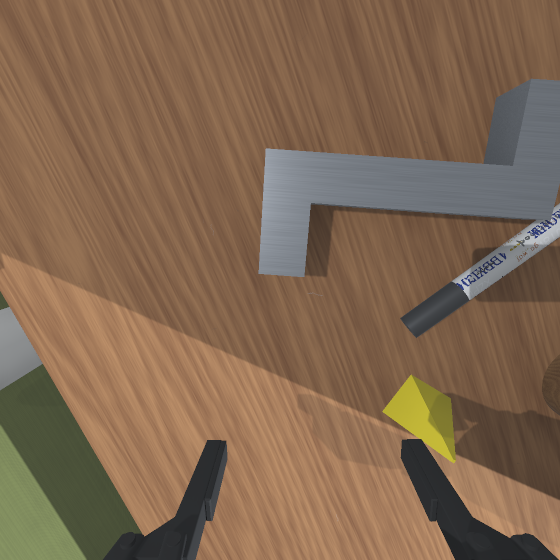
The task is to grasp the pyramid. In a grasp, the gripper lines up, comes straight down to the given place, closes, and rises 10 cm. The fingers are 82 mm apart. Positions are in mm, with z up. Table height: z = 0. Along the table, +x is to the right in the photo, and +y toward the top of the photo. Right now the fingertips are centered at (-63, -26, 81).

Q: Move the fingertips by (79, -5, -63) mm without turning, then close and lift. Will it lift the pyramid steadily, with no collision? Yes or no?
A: No
